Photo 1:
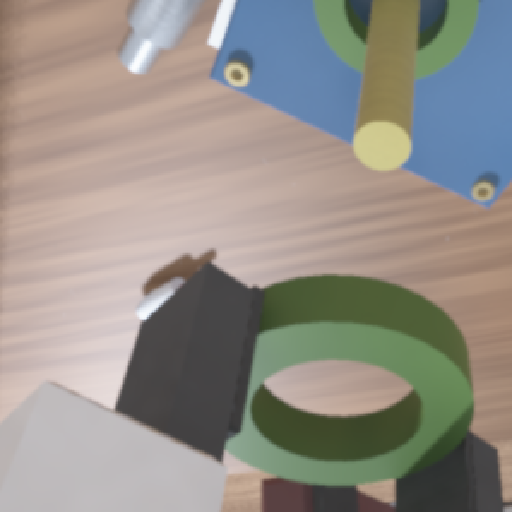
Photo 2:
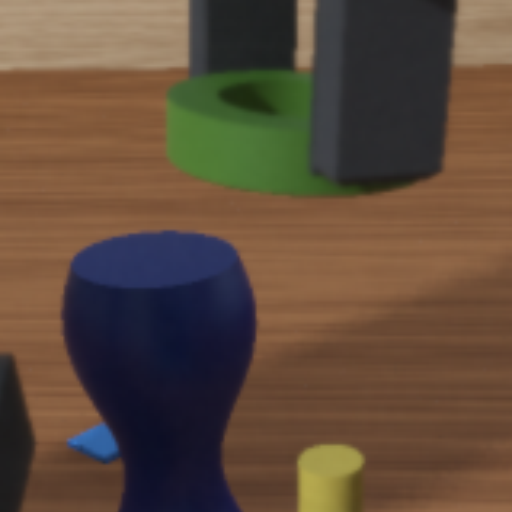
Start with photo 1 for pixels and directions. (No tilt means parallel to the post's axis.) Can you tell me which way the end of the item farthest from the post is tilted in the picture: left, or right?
Right

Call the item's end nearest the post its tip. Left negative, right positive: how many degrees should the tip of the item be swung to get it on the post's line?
4°

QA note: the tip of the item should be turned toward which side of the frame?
Right

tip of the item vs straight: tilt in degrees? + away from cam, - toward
+2°

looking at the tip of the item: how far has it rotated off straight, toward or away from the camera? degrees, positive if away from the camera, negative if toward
+2°

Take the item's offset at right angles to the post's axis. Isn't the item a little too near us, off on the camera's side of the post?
No

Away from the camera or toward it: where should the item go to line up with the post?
Toward it

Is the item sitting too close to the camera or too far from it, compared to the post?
Too far

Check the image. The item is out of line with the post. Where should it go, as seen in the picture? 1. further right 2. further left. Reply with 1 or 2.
1
